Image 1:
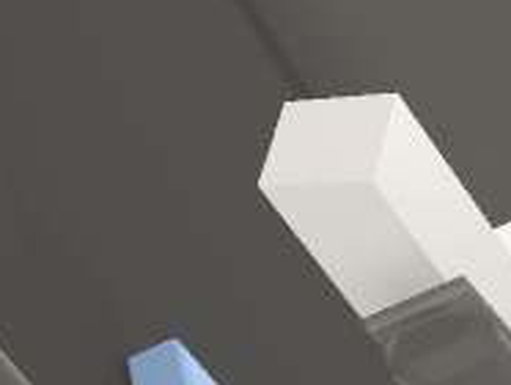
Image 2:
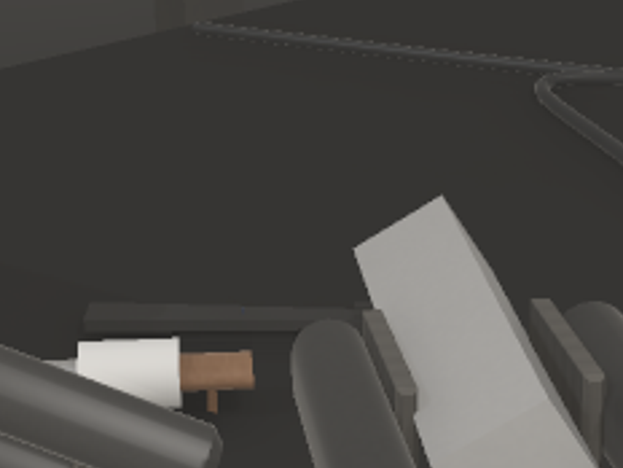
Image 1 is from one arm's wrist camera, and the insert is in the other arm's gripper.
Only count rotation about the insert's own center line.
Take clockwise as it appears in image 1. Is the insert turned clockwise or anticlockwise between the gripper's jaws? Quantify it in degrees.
clockwise, 31°
